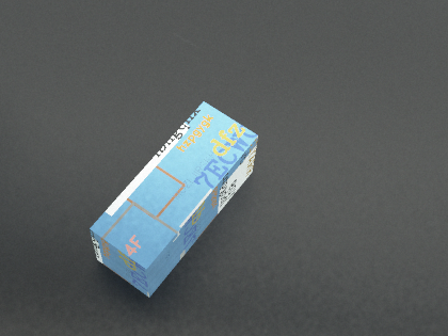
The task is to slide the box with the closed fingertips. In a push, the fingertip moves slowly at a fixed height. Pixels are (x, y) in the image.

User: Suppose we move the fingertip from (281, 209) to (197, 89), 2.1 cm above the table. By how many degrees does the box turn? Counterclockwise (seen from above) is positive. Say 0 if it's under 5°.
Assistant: 43
